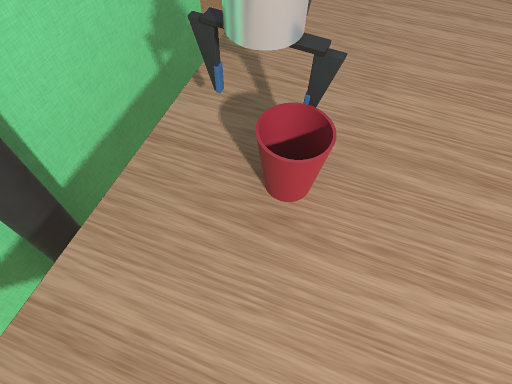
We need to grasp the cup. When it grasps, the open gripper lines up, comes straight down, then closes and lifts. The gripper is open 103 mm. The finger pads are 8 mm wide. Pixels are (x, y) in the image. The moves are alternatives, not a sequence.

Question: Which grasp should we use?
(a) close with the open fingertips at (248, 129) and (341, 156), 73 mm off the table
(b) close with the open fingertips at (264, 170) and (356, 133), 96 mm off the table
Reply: (a)

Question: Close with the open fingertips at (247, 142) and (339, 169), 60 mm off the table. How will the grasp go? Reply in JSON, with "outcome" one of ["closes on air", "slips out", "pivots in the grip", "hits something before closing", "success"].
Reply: {"outcome": "success"}

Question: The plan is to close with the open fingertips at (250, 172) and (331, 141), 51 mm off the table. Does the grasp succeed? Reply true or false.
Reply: true

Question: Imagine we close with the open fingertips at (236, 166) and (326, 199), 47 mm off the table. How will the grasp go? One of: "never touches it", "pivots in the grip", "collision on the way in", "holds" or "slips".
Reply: slips

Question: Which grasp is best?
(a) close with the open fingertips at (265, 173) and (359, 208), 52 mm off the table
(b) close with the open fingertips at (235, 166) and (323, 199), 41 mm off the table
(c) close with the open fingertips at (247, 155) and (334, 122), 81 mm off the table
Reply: (c)

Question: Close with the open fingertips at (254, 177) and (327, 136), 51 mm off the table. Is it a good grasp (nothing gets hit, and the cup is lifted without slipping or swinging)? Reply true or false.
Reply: true

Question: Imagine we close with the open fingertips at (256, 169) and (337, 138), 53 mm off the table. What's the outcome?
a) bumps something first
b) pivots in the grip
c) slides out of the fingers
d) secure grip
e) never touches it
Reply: d
